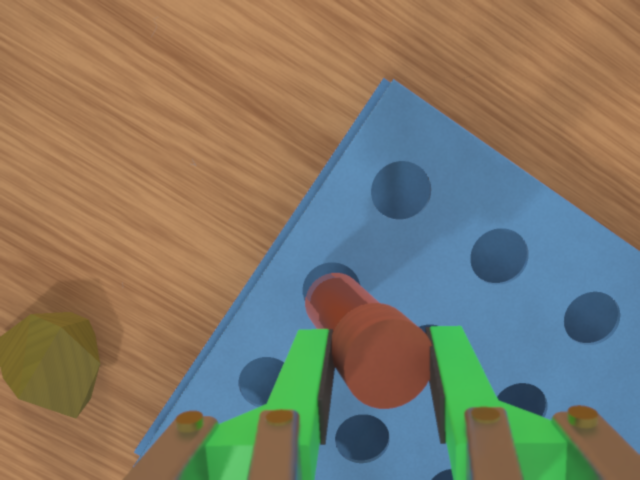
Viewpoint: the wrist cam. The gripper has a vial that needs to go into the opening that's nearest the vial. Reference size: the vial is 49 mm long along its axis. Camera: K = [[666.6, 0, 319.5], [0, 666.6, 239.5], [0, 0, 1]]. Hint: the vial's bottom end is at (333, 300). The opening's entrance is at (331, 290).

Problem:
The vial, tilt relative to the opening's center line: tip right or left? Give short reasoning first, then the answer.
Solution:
Tip at (333, 300)
30 mm back along its center line: (363, 335)
If it were straight, that would be at (339, 343)
The difference has a component of 25.1 px right
At about 4.22 px/mm, that's 25.1 / 4.22 = 5.9 mm
Its tail end leans asin(5.9 / 30) = 11° that way, so its tip points left
Answer: left
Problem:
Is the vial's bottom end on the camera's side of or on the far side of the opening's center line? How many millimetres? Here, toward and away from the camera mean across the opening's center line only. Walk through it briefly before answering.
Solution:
Tip at (333, 300), opening at (331, 290)
Gap along the axis ≈ 8.8 mm
Pushed straight in, it lands at (331, 290)
Its miss has a component of 0.2 px away from the camera
Scale that way ≈ 3.24 px/mm
Offset = 0.2 / 3.24 = 0.1 mm
Answer: far side, 0.1 mm
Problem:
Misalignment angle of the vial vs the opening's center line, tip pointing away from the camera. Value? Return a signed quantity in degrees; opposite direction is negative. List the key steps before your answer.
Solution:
Tip at (333, 300)
30 mm back along its center line: (363, 335)
If it were straight, that would be at (339, 343)
The difference has a component of 4.0 px towards the camera
At about 3.92 px/mm, that's 4.0 / 3.92 = 1.0 mm
Its tail end leans asin(1.0 / 30) = 2° that way, so its tip points away from the camera
Answer: 2
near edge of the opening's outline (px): (327, 262)
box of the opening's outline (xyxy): [302, 262, 360, 317]
